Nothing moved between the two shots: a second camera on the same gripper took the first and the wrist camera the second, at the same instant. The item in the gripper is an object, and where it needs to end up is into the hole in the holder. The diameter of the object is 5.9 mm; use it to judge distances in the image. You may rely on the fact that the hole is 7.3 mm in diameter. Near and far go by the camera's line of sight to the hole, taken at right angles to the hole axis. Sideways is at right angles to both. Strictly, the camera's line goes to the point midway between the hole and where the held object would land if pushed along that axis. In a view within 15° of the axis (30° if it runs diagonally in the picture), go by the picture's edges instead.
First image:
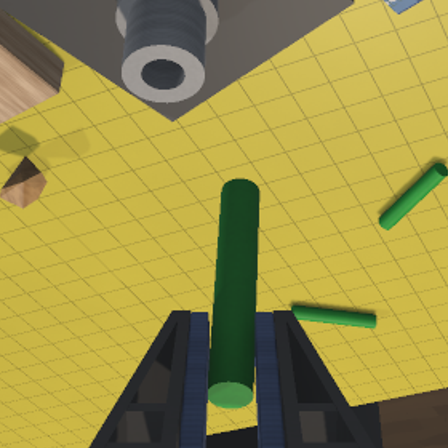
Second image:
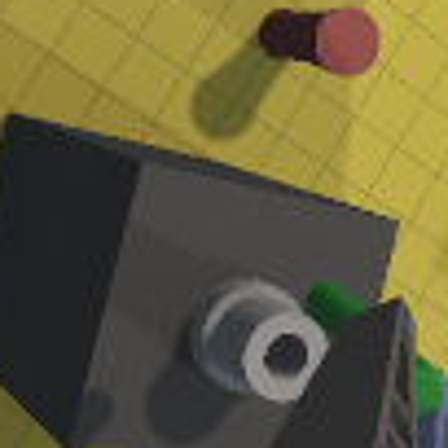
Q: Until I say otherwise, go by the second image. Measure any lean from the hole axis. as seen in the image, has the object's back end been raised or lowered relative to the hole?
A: it's been lowered.

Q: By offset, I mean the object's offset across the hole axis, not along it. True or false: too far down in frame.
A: False

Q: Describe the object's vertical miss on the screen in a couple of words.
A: Too far up

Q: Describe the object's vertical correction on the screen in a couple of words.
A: Move it down

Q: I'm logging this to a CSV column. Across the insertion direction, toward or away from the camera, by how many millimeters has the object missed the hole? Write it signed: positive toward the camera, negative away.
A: 9
